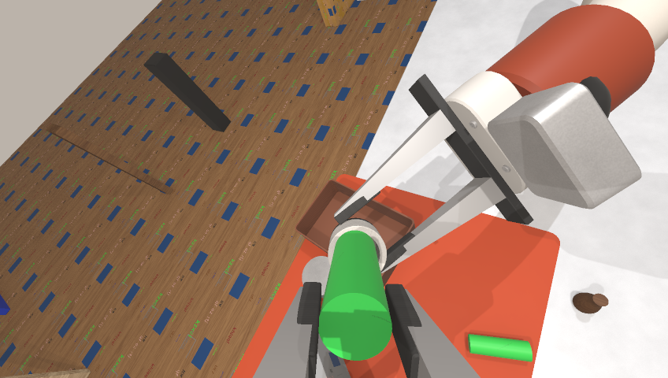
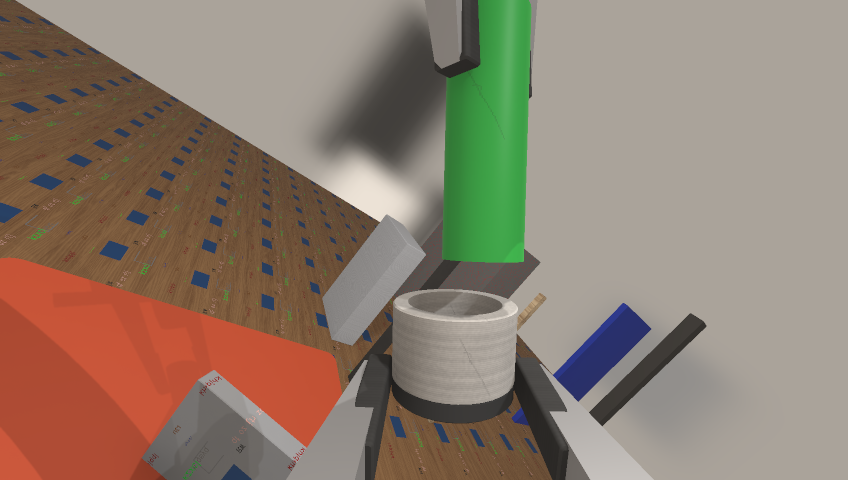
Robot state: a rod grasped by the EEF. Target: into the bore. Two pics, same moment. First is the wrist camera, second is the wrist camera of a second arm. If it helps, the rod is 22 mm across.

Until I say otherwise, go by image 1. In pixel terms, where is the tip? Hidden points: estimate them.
(355, 249)
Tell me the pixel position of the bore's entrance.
(357, 254)
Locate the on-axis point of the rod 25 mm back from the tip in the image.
(354, 269)
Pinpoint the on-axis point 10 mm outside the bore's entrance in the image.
(358, 260)
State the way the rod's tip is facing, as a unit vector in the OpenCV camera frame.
[0.07, -0.15, 0.99]
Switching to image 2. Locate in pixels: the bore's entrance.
(454, 301)
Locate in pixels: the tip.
(482, 259)
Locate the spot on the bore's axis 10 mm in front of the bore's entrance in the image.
(455, 267)
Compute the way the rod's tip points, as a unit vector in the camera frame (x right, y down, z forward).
[-0.02, 1.00, 0.02]
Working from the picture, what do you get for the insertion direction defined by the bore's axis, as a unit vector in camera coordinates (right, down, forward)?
[-0.03, 1.00, 0.09]
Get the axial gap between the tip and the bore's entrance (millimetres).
13
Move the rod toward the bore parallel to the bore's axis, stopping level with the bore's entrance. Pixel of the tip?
(480, 304)
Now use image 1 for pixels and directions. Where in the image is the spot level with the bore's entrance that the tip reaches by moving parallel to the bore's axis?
(353, 243)
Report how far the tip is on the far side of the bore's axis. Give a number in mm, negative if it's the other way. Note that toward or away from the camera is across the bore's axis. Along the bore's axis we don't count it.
-7
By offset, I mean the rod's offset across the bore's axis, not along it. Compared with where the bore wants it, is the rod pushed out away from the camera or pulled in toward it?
Pulled in
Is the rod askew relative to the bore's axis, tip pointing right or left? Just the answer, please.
right
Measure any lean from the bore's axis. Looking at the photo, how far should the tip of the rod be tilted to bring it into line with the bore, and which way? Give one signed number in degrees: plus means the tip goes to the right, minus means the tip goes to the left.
-3.3°
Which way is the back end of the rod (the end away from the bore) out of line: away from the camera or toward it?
Away from the camera
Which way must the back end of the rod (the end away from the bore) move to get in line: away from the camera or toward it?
Toward it
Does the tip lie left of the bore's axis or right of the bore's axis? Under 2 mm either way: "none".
none
